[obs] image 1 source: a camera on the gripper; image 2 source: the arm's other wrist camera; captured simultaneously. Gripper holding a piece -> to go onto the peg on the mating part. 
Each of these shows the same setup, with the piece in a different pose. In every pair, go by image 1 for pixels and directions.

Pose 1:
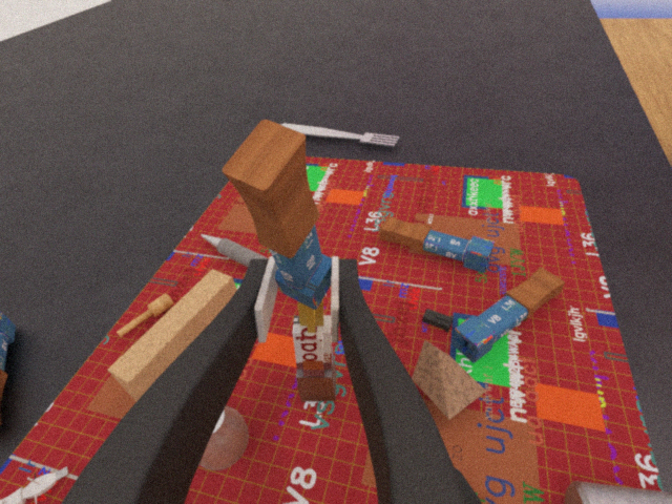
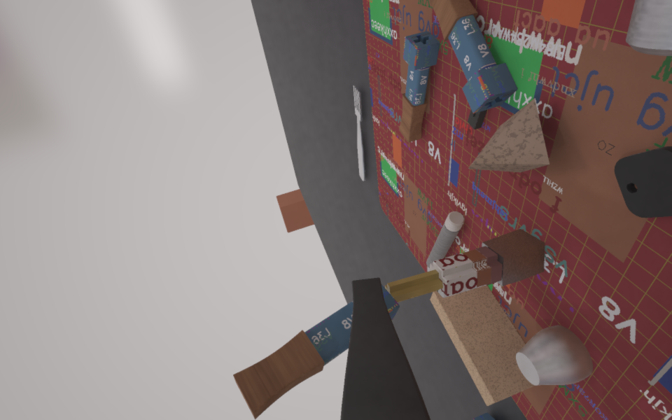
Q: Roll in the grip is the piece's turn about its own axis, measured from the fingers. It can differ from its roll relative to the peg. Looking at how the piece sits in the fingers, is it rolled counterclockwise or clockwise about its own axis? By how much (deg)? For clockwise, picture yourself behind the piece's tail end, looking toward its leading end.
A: 29° clockwise
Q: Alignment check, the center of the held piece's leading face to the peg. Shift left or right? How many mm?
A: 0.4 mm right
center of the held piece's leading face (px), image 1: (308, 283)
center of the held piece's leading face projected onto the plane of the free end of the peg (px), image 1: (308, 289)

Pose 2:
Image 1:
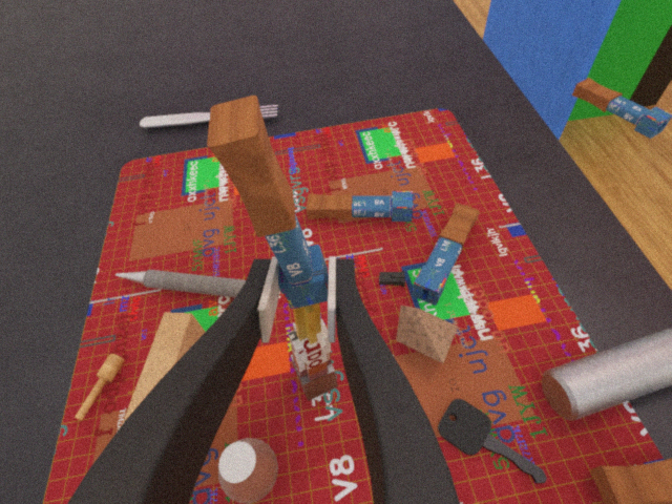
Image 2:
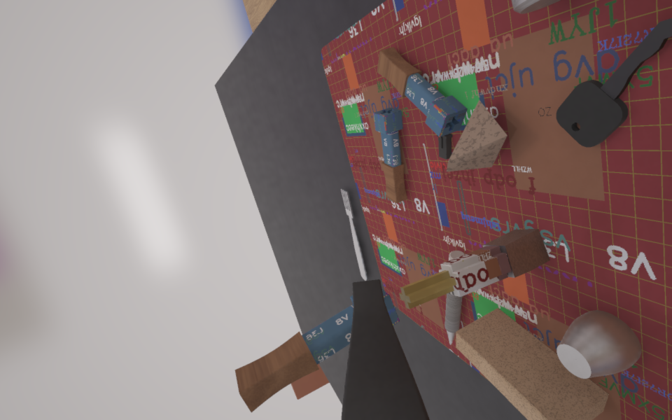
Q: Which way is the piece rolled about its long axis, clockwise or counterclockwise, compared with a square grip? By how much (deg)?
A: 8° counterclockwise
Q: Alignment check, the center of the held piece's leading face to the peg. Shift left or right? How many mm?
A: 2.0 mm left
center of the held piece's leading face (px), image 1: (309, 287)
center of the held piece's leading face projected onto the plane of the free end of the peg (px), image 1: (310, 300)

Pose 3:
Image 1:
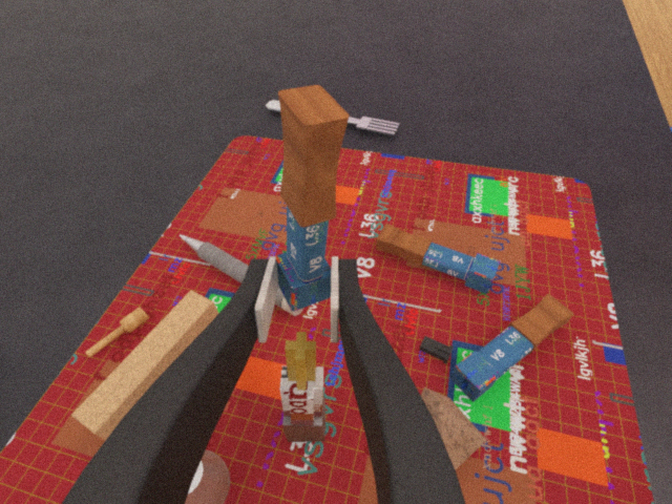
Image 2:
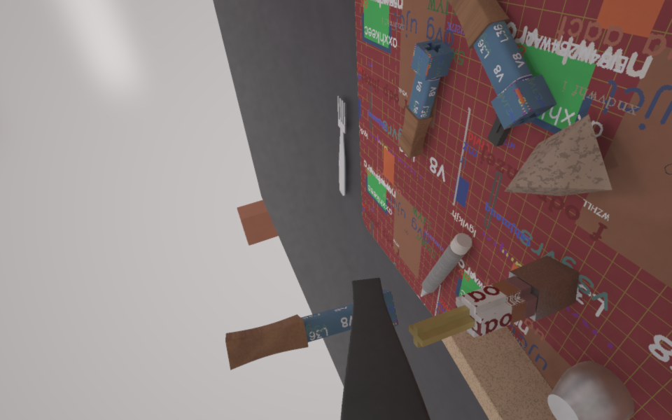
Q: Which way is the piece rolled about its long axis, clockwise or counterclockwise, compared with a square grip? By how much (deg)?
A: 28° counterclockwise
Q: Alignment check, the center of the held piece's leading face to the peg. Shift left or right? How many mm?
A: 1.7 mm left
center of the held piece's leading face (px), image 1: (303, 288)
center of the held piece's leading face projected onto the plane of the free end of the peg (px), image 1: (303, 289)
